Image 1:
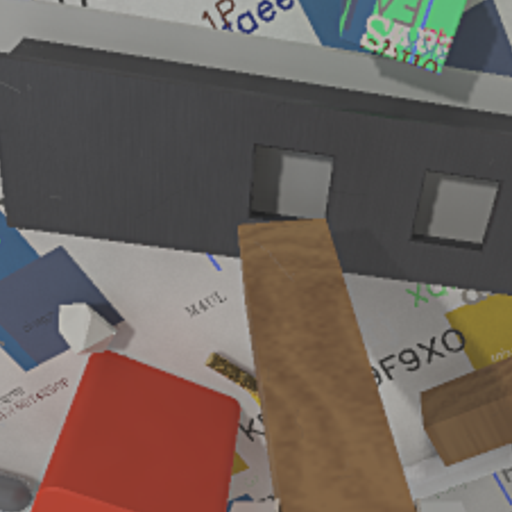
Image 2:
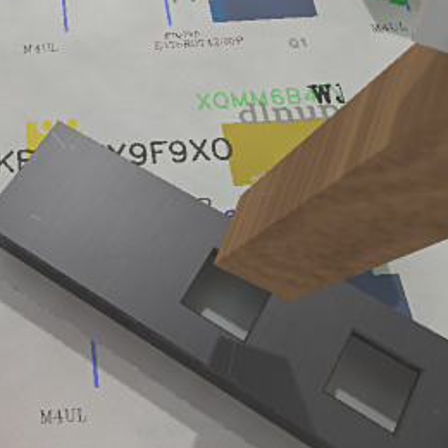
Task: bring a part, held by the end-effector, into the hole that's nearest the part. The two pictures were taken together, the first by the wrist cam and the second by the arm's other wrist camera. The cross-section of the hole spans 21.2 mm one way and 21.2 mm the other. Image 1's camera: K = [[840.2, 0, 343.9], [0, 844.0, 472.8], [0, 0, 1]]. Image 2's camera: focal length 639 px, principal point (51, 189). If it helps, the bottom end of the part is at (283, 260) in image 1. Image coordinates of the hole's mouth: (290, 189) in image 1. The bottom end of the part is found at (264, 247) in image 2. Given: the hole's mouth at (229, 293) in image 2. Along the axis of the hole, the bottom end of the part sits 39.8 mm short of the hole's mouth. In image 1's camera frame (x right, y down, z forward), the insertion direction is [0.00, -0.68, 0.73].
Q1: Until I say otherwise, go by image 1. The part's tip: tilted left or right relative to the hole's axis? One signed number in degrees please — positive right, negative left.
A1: -10

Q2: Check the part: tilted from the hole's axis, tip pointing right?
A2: No

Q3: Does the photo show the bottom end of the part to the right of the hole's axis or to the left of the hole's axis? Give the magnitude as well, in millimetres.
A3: 0.2 mm right

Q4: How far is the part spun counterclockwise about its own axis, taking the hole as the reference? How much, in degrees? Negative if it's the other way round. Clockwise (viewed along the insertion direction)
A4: 9

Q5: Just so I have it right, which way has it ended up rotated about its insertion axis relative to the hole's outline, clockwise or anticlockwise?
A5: Anticlockwise
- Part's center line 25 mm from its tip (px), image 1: (296, 319)
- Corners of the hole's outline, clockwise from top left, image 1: (255, 146), (333, 157), (323, 229), (250, 219)
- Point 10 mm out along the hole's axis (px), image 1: (289, 205)
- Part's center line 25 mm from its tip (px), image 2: (312, 217)
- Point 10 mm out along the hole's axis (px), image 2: (236, 283)
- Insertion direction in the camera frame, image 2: [0.02, 0.44, 0.90]
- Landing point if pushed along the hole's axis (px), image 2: (229, 293)
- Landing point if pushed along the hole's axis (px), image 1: (291, 189)
